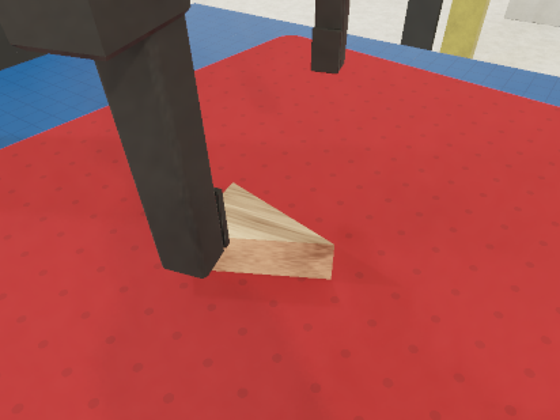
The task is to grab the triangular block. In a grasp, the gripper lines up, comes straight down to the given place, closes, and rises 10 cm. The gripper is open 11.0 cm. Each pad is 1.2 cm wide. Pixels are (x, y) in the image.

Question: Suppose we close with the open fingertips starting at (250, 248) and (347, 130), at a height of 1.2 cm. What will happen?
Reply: A finger hits the triangular block on the way in.
